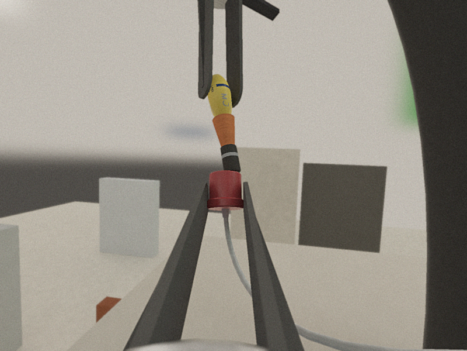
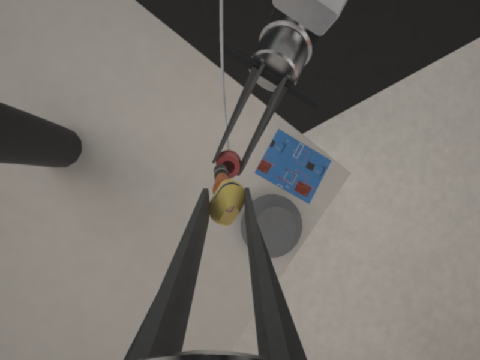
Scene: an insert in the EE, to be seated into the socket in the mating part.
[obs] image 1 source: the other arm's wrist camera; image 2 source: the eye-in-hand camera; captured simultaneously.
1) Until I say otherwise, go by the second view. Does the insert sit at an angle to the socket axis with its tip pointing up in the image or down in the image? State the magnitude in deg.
6 degrees up
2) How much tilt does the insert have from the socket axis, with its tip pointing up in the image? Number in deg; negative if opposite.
6
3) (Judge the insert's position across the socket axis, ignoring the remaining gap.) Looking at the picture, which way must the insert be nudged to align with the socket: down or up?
Up
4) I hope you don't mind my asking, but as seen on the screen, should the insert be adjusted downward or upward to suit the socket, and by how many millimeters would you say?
Upward, 2.1 mm
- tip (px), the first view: [232, 172]
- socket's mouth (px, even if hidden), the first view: [225, 174]
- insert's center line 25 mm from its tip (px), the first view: [227, 141]
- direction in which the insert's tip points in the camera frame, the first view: [0.17, 0.95, -0.28]
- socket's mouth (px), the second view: [228, 167]
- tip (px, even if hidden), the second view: [220, 170]
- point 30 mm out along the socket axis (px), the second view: [227, 176]
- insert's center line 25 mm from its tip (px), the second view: [222, 180]
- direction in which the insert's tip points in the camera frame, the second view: [-0.15, -0.37, 0.92]
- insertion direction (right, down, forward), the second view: [-0.03, -0.28, 0.96]
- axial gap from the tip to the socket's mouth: 2.9 mm
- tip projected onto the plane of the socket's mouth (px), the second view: [220, 169]
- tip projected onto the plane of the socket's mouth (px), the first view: [232, 176]
